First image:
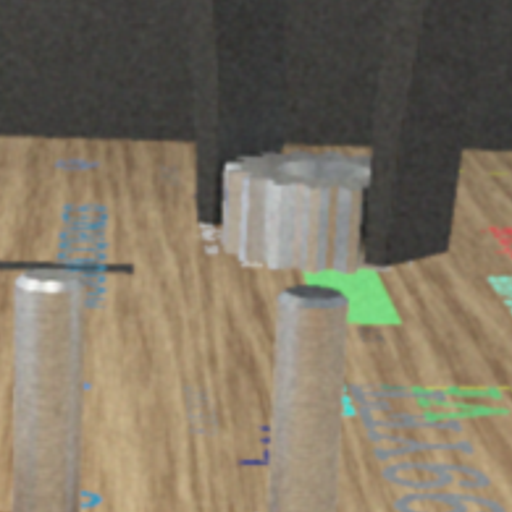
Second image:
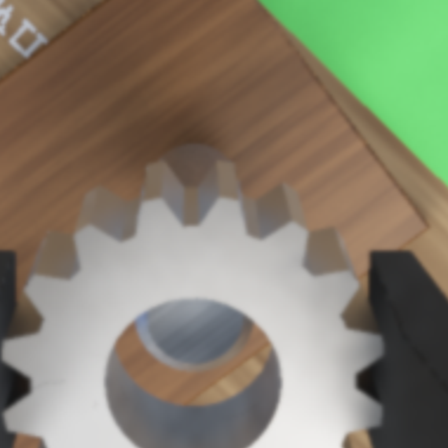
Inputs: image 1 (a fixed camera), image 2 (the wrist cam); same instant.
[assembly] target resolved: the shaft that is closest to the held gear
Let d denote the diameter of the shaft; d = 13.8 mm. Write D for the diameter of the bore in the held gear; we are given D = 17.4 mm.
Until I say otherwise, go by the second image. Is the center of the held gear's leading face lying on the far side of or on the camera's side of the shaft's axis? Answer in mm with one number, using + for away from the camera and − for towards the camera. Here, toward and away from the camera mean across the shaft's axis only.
-1.5
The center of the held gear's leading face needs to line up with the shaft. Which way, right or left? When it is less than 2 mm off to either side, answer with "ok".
ok
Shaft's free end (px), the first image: (313, 291)
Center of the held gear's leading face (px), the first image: (320, 250)
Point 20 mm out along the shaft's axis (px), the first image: (319, 189)
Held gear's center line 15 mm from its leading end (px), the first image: (324, 173)
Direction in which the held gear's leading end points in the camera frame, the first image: [-0.04, 0.96, 0.28]
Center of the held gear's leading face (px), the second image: (193, 329)
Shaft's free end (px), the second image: (194, 318)
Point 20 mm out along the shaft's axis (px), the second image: (195, 384)
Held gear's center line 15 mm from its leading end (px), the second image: (193, 380)
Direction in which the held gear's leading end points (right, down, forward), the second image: [0.00, -0.18, 0.98]
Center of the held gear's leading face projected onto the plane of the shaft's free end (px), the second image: (193, 305)
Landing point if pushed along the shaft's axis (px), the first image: (317, 290)
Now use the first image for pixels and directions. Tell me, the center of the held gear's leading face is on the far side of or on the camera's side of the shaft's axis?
Far side
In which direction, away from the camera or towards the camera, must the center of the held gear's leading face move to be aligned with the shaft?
Towards
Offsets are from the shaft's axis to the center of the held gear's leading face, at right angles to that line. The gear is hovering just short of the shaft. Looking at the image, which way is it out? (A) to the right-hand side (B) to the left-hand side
A
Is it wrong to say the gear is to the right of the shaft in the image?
No
